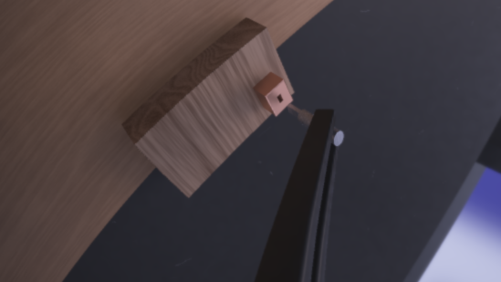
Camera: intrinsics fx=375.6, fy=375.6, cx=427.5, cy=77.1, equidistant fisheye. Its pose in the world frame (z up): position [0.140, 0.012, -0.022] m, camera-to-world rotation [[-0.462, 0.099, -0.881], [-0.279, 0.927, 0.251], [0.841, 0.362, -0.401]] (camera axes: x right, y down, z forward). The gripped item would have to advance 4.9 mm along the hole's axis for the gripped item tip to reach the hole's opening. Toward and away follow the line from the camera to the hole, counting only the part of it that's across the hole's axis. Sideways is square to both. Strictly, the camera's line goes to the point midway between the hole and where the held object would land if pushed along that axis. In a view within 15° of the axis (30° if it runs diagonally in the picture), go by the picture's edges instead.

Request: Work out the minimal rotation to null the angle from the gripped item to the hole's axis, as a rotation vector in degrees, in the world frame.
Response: [0, 0, 0]

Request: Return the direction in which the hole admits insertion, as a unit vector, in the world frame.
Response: [0.00, 0.00, -1.00]

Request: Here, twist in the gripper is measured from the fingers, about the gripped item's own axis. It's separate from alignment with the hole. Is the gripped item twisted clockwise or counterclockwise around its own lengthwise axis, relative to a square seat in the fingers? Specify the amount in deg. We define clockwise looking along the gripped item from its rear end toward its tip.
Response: Can't tell exactly from this view: somewhere between 12° clockwise and 27° counterclockwise. A closer look or another angle would help.

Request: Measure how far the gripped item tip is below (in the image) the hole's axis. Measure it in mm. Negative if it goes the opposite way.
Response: +1

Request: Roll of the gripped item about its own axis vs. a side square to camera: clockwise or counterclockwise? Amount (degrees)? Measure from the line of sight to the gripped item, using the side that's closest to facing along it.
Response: Hard to tell from this view: somewhere between 40° clockwise and 2° clockwise. I'd look again from closer, or from another side.

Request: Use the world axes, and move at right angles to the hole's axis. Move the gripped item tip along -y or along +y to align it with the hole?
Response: -y

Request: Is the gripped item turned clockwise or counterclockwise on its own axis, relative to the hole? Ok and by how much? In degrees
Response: Unclear from this view: somewhere between 28° clockwise and 10° counterclockwise. I'd look again from closer, or from another side.

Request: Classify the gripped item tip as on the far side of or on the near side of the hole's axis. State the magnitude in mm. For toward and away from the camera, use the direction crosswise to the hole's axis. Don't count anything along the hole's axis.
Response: 3 mm to the far side

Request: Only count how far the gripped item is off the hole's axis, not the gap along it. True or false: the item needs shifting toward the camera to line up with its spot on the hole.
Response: True

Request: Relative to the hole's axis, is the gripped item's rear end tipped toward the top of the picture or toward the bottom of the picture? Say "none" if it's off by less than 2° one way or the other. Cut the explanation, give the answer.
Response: none

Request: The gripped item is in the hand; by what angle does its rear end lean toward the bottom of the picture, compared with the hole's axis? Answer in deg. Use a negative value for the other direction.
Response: 0
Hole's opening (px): x=280, y=98
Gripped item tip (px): x=289, y=107
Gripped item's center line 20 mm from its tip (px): x=319, y=127
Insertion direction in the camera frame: [-0.84, -0.36, 0.40]
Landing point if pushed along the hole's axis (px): x=282, y=103
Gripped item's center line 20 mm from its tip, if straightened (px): x=319, y=127
